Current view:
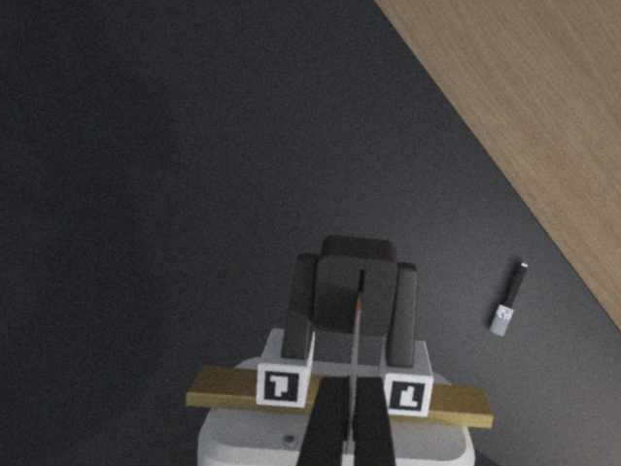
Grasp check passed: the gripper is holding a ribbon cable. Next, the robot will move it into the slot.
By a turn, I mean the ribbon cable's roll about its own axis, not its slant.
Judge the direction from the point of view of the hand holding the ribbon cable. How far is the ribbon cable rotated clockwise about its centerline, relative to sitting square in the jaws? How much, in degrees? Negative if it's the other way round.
7
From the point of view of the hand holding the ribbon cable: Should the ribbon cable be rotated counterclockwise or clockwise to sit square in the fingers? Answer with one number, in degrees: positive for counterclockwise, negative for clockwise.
7
